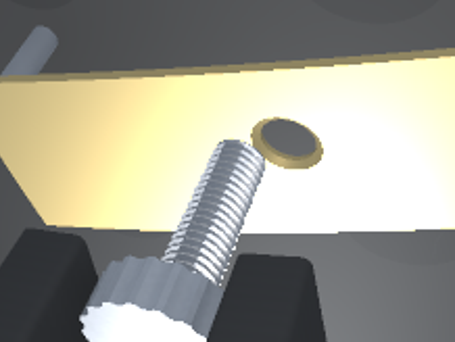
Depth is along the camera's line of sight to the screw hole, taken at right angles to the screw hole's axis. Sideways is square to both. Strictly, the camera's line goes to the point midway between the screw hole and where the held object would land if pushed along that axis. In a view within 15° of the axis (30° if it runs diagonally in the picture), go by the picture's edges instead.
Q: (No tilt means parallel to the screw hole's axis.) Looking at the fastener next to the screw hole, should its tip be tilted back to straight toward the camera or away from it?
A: Its tip should be tilted back toward the camera.
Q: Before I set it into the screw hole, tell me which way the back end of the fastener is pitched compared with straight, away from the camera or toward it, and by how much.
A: Toward the camera by 2°
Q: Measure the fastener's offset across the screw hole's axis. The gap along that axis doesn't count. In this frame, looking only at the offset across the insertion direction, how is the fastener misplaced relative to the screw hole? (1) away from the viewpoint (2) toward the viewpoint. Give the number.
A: 1
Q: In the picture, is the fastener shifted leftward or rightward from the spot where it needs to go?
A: It's shifted leftward.
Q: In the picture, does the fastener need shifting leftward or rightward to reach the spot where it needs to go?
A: It needs shifting rightward.
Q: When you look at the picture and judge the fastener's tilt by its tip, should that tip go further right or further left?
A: The tip should go further left.
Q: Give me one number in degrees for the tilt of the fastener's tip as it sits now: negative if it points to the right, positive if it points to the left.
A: -2°
